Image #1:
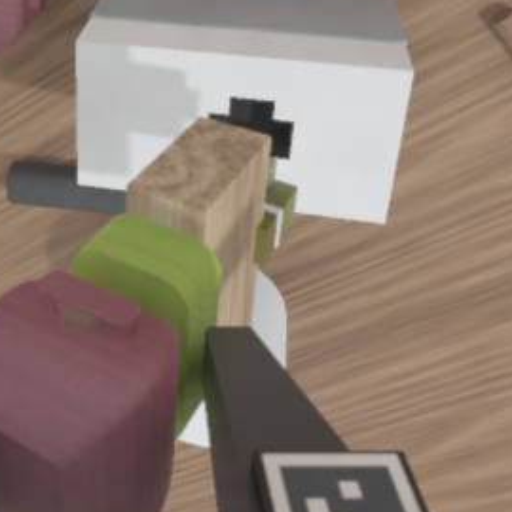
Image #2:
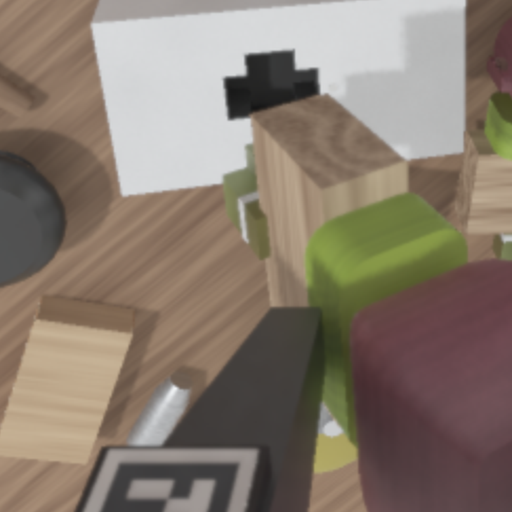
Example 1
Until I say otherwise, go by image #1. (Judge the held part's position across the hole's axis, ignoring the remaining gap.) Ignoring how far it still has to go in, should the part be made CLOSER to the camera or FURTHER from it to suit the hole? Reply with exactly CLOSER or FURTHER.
FURTHER
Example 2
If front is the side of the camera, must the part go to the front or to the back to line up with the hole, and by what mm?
To the back, 3.2 mm.
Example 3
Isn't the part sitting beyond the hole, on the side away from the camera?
No
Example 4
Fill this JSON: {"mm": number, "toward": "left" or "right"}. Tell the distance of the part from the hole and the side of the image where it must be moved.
{"mm": 2.6, "toward": "left"}
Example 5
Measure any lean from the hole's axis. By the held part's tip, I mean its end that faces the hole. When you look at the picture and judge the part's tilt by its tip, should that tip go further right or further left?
The tip should go further left.
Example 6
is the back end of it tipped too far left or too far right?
left
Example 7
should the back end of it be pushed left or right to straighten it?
right
